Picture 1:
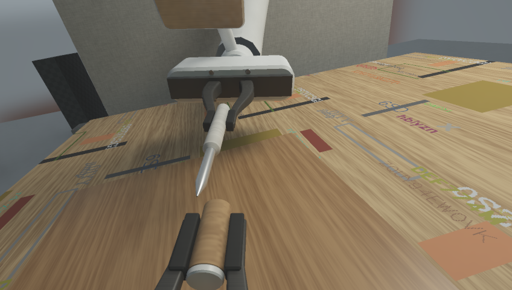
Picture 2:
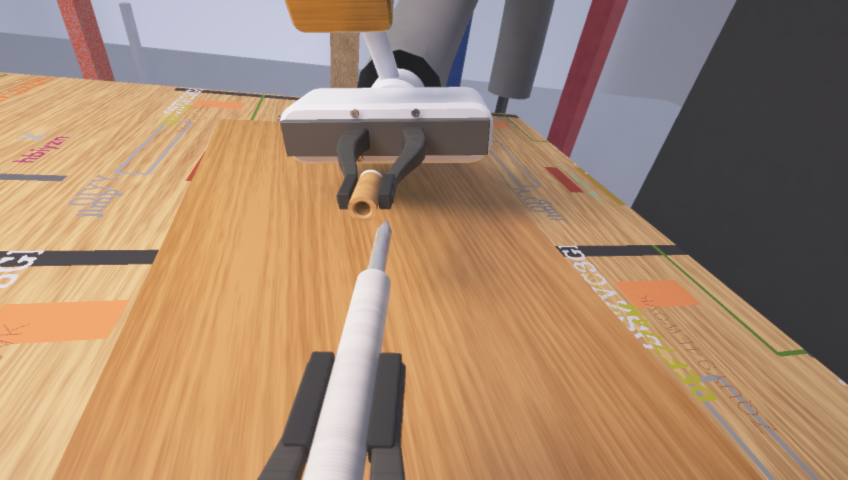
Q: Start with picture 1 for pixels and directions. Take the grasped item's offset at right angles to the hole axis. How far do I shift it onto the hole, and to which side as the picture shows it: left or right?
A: 9.2 mm to the right

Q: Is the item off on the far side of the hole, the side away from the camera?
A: Yes

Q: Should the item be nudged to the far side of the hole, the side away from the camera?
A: No
